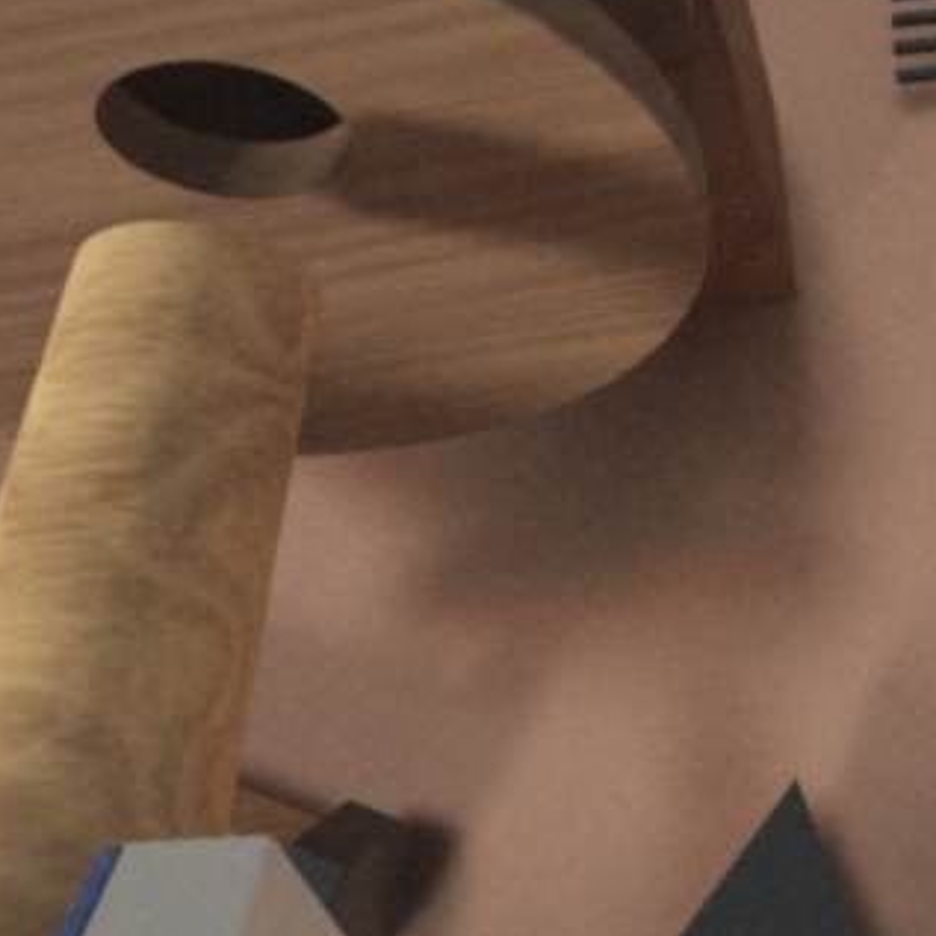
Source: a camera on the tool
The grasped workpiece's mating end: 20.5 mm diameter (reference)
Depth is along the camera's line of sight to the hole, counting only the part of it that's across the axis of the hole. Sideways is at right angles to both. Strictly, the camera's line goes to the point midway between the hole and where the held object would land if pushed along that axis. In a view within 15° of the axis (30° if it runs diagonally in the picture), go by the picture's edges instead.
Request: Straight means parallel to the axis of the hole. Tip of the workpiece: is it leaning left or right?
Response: Right.
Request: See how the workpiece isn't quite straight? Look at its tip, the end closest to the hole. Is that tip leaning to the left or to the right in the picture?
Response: Right
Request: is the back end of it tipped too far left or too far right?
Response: left
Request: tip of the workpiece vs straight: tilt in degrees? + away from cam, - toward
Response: +2°
